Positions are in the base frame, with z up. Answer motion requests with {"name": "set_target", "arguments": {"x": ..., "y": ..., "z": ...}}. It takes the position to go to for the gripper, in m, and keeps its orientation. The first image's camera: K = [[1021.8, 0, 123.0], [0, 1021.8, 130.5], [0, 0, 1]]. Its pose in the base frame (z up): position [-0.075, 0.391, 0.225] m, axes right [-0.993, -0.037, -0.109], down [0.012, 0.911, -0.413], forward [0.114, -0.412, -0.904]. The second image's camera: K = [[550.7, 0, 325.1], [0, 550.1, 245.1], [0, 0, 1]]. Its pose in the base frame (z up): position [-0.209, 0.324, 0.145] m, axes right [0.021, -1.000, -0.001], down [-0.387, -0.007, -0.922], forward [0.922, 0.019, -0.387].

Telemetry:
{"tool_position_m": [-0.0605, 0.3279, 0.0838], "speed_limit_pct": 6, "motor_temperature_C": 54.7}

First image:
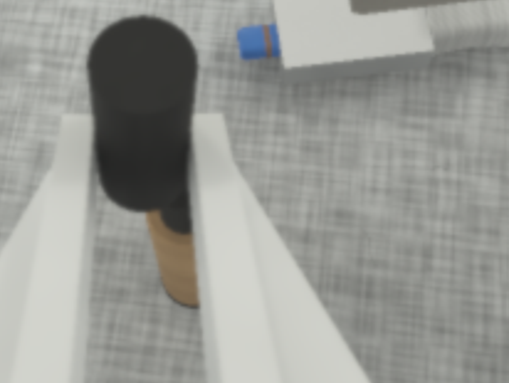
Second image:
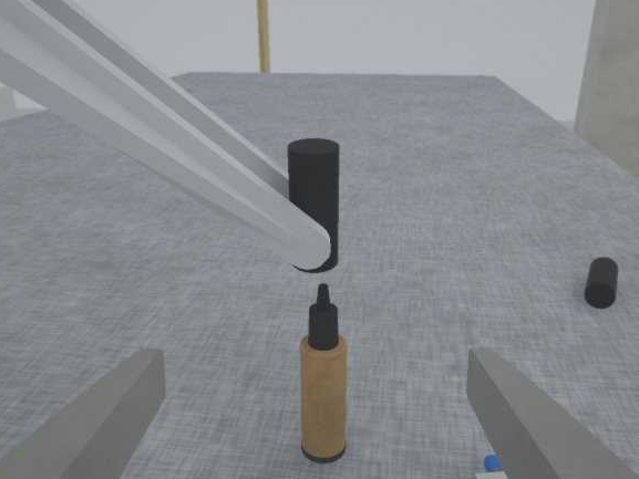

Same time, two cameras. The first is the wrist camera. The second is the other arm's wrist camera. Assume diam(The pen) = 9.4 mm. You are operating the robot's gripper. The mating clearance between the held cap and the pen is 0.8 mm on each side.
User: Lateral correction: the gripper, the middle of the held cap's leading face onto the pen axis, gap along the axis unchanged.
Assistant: {"name": "set_target", "arguments": {"x": -0.0658, "y": 0.3253, "z": 0.0838}}
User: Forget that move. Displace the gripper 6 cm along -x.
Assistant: {"name": "set_target", "arguments": {"x": -0.1205, "y": 0.3279, "z": 0.0838}}
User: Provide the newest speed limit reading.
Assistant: 6%
